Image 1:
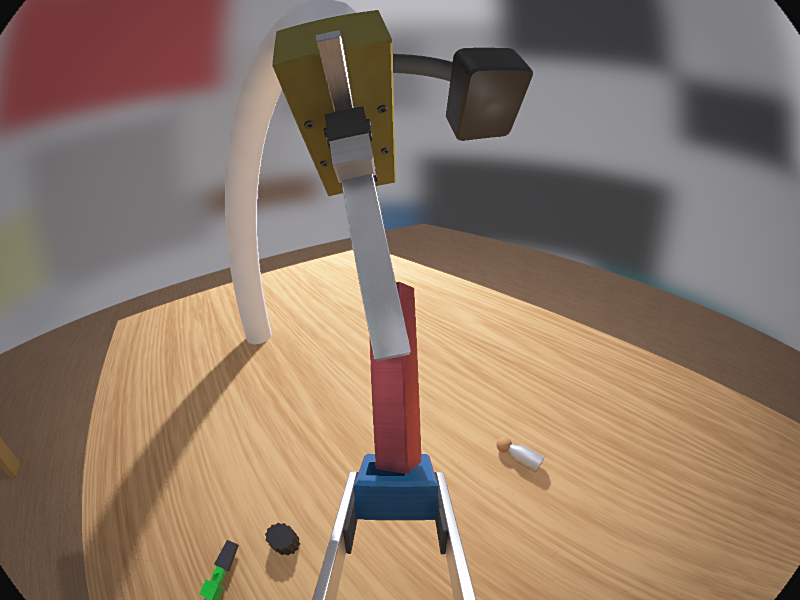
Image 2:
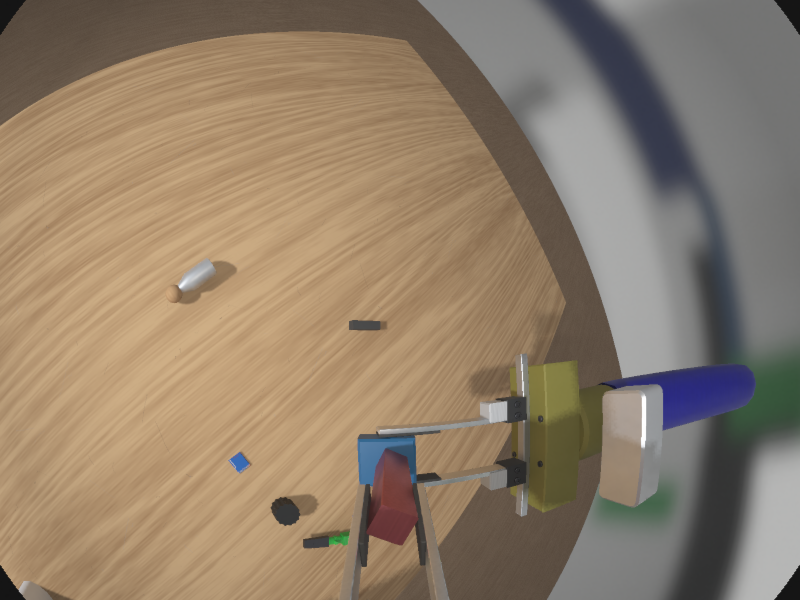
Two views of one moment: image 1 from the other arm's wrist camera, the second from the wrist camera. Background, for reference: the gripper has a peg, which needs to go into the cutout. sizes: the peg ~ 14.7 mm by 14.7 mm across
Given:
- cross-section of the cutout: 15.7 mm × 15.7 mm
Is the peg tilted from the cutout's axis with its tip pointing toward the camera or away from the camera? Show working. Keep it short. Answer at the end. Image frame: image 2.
If it were straight, the peg would be seen about 17° from end-on
It's seen about 19° from end-on
Its tail end leans 19 - 17 = 2° away from the camera, so its tip points toward the camera
So: toward
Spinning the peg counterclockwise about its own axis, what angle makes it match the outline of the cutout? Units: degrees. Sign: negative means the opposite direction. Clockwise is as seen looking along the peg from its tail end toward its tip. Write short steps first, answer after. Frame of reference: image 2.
Across its tip, its midline runs from (380, 457) to (402, 467)
Matched to the cutout, that would run from (379, 462) to (403, 462)
So it's rolled about 26° clockwise
So: 26
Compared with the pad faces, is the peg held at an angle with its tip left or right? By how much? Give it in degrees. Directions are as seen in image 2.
0°
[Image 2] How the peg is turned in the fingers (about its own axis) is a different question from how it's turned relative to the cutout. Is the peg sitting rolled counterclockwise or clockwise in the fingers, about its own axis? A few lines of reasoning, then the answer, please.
Across its tip, its midline runs from (380, 457) to (402, 467)
Square in the fingers, that would run from (379, 462) to (403, 462)
So it's rolled about 26° clockwise
So: clockwise
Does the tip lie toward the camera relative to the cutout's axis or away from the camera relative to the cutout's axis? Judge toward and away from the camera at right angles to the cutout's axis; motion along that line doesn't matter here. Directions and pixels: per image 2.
toward
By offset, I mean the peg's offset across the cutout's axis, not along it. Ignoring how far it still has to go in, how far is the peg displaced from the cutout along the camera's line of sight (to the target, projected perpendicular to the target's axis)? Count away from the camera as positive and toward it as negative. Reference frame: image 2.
-5.5 mm
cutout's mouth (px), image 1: (385, 468)
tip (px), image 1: (399, 465)
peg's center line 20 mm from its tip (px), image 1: (397, 420)
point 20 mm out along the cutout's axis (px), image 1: (385, 424)
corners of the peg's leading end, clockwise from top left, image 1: (375, 468), (391, 457), (422, 461), (407, 473)
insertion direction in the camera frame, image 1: [0.00, 0.99, -0.17]
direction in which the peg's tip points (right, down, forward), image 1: [0.04, 0.98, -0.17]
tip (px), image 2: (391, 462)
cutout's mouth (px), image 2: (392, 470)
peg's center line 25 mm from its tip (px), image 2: (391, 477)
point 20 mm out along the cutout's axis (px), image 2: (392, 481)
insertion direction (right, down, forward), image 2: [-0.03, 0.24, 0.97]
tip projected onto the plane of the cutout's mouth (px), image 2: (391, 461)
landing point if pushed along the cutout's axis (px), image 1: (399, 468)
